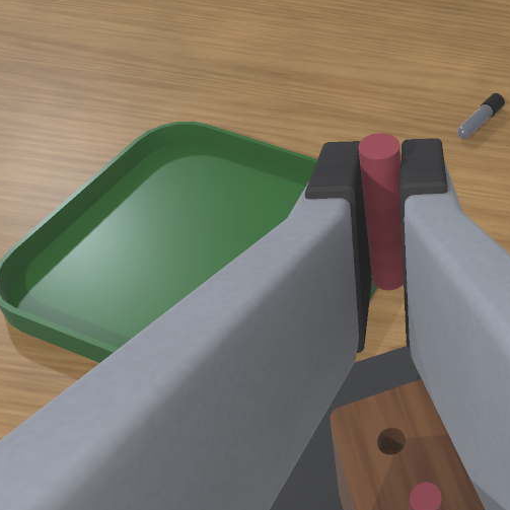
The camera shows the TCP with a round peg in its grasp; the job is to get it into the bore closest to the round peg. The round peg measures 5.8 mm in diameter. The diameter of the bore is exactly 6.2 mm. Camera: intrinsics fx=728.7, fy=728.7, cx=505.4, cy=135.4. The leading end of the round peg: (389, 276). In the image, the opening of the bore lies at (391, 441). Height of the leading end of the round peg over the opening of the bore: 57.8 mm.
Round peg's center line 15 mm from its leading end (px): (384, 212)
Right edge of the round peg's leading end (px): (407, 275)
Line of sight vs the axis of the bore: 26°
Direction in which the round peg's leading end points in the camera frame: [-0.05, 0.78, 0.63]
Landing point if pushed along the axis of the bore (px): (391, 440)
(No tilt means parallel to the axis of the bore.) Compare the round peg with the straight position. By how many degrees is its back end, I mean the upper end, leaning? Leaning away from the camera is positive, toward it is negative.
+3°
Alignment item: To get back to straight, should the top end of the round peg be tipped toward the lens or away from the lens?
The top end should be tipped 3° toward the lens.
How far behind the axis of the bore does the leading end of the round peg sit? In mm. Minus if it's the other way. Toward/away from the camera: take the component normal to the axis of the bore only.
0
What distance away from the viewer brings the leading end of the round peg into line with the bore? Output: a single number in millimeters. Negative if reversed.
0
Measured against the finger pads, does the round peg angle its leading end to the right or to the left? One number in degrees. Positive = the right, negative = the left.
0
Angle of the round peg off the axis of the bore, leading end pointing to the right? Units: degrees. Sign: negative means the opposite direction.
+3
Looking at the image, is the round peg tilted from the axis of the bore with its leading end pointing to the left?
No
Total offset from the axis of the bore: 0 mm
